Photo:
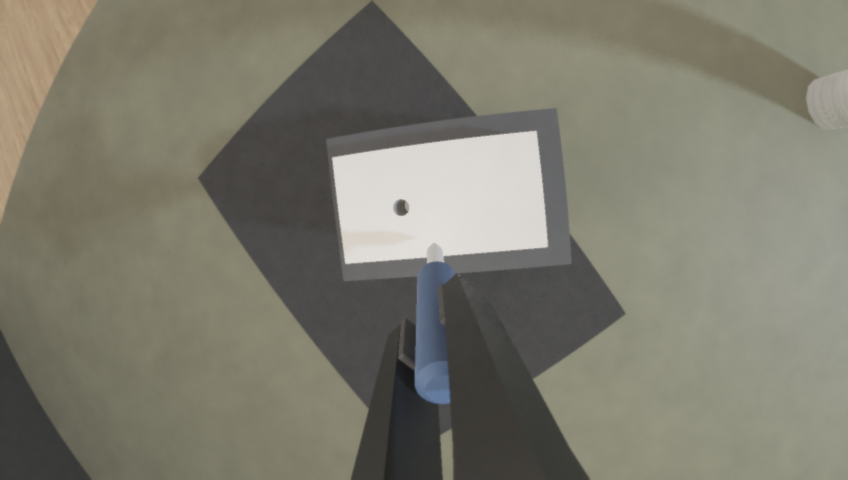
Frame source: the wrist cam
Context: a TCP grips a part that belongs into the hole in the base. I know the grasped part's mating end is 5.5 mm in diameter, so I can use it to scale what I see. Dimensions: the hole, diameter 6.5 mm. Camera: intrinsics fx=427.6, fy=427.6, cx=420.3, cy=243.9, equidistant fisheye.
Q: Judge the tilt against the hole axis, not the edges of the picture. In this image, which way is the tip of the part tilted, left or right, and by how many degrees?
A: Left, 11 degrees
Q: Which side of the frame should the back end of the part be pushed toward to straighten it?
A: Left
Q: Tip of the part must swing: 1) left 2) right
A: 2
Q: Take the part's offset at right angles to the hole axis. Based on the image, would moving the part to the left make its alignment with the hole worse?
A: No
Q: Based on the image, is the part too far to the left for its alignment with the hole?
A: No
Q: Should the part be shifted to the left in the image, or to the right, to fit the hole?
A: It should be shifted to the left.
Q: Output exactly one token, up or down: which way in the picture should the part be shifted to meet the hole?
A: up
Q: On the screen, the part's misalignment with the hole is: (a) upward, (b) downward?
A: (b) downward
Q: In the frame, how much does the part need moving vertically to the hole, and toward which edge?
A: 12.3 mm, toward the top edge
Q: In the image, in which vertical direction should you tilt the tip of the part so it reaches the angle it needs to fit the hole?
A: Down
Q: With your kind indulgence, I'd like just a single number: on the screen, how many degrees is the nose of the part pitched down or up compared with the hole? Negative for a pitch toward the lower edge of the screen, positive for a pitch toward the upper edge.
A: +13°
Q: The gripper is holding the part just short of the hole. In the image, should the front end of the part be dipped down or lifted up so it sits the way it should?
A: down
